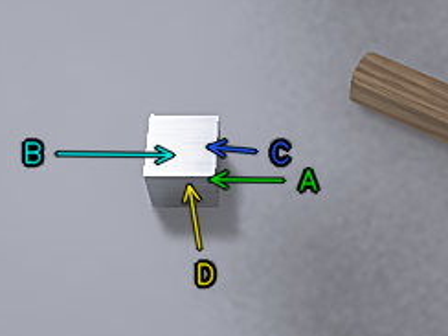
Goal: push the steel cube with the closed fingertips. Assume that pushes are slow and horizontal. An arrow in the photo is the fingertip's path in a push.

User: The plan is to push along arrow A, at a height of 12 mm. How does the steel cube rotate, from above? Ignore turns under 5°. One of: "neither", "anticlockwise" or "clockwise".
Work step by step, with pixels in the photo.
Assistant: The push goes from (282, 180) to (211, 179).
In the photo, it goes mostly left.
The center of mass is at (184, 161). Projected to the push's height, it's at (185, 166).
The push's line passes below the center of mass.
Pushing left, below the center of mass, turns it clockwise.
Answer: clockwise
